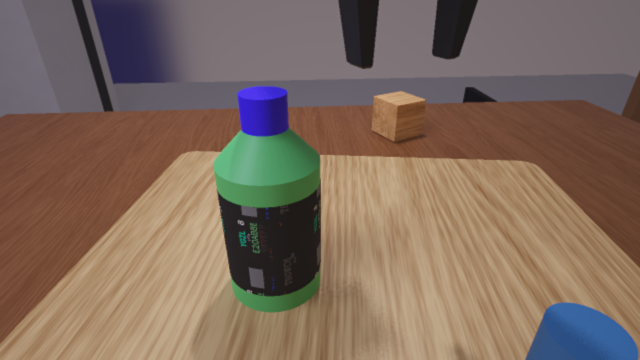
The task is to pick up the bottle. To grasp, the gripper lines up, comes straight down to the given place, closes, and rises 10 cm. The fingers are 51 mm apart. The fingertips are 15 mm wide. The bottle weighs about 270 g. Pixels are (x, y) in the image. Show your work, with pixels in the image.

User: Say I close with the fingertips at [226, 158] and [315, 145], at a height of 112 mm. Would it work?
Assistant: Way in: clear.
The fingers overlap it by 29 mm from their tips.
They meet a corner or a slope.
That's too steep for friction to hold.
Answer: No
